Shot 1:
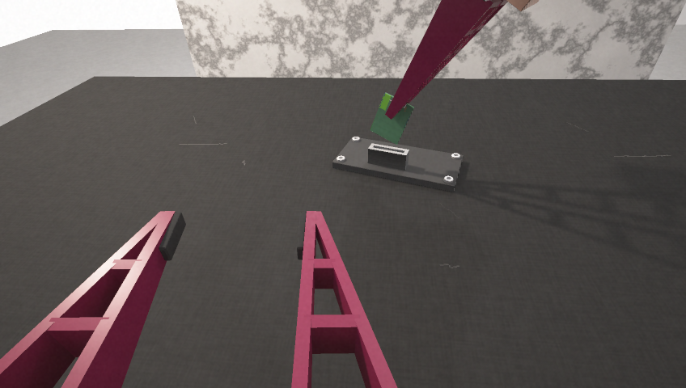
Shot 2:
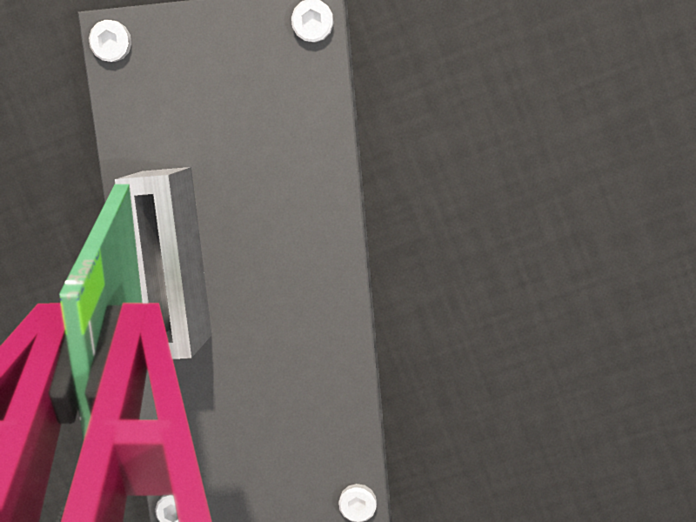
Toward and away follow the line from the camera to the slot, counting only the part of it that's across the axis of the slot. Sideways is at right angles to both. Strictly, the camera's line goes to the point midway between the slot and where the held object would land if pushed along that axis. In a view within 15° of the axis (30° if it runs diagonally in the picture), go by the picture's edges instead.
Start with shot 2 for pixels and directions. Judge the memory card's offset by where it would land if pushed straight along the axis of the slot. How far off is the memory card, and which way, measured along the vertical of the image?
3.9 mm toward the top
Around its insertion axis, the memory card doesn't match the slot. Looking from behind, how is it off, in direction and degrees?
Clockwise by 6.7°
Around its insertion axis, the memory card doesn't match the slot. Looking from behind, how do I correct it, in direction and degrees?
Counter-clockwise by 6.7°
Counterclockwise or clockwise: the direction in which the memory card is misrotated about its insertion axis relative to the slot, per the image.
clockwise
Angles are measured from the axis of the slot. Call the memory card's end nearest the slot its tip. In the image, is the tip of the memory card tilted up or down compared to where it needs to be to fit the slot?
up
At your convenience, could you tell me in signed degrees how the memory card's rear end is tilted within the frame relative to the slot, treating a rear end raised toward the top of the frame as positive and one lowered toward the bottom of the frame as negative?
-18.4°
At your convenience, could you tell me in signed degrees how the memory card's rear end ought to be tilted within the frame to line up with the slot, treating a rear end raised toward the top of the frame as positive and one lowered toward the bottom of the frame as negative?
+18.4°
